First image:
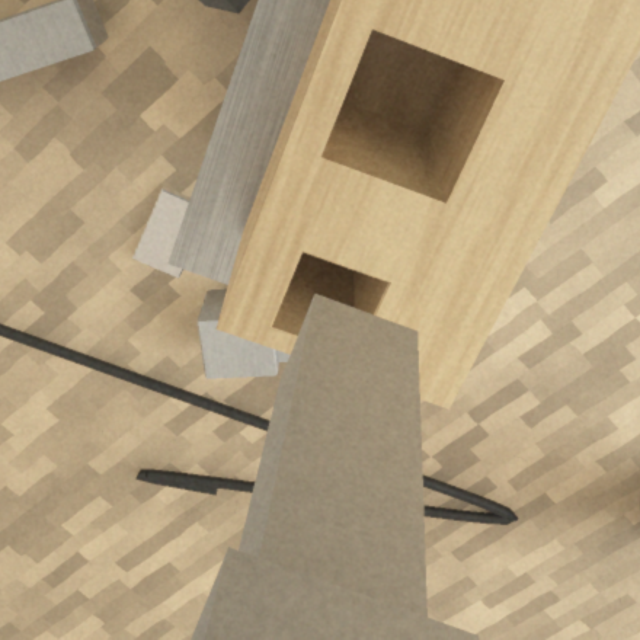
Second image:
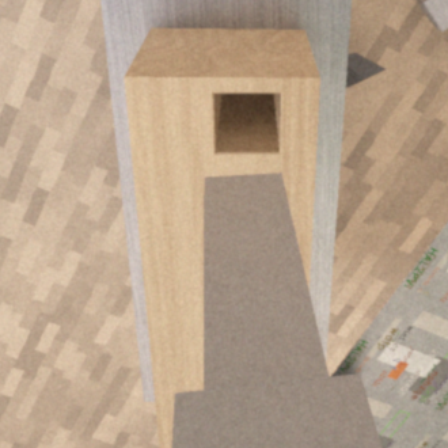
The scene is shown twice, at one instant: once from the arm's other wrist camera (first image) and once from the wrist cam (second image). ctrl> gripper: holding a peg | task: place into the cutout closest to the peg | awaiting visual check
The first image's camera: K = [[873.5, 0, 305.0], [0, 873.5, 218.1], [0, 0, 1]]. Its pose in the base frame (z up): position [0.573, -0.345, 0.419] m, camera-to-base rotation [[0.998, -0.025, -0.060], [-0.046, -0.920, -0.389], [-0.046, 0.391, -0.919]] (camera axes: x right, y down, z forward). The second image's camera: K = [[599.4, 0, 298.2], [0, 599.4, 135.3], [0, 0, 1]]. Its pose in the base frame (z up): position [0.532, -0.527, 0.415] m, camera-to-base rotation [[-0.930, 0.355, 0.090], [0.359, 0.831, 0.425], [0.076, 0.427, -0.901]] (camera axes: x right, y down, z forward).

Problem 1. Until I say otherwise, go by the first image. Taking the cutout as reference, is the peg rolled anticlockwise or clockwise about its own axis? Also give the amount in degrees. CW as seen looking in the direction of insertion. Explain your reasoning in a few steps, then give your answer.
Across its tip, its midline runs from (302, 337) to (392, 369)
Matched to the cutout, that would run from (303, 336) to (391, 370)
So it's rolled about 1° anticlockwise
Final answer: 1° anticlockwise
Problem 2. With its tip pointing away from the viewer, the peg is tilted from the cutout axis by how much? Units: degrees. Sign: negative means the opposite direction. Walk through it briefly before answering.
If it were straight, the peg would be seen about 32° from end-on
It's seen about 30° from end-on
Its back end leans 32 - 30 = 2° toward the viewer, so its tip points away from the viewer
Final answer: 2
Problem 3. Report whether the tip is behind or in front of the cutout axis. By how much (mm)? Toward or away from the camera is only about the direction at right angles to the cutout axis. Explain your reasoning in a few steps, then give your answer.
The first image: tip at (347, 353), cutout at (329, 306)
The second image: tip at (243, 205), cutout at (247, 124)
Let g be the gap along the axis, d the offset away from the first image's camera, and s the offset to the right in the first image
s ≈ 4.4 mm
In the first image it looks 9.6 mm out along the axis: 0.48 g + 0.88 d - 0.02 s = 9.6
In the second image it looks 23.8 mm out along the axis: 0.41 g - 0.86 d + 0.32 s = 23.8
Solving: g = 36.2 mm, d = -8.8 mm
Final answer: 8.8 mm in front
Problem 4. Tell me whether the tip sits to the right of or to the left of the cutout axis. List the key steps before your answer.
Tip at (347, 353), cutout at (329, 306)
Gap along the axis ≈ 36.2 mm
Pushed straight in, it lands at (347, 274)
Its miss has a component of 17.9 px to the right
Scale that way ≈ 4.07 px/mm
Offset = 17.9 / 4.07 = 4.4 mm
Final answer: Right
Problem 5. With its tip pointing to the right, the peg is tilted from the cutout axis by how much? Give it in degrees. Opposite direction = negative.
3
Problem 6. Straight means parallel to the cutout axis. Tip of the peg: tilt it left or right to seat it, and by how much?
Left by 3°
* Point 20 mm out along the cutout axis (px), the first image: (327, 348)
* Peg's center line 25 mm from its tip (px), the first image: (339, 424)
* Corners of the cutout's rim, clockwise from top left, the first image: (302, 252), (388, 283), (354, 356), (271, 327)
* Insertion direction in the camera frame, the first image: [0.05, -0.39, 0.92]
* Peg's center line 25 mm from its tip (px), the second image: (249, 257)
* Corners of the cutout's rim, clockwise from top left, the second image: (213, 93), (281, 93), (279, 153), (215, 153)
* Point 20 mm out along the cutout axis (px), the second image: (247, 150)
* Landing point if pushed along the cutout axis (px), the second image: (244, 149)
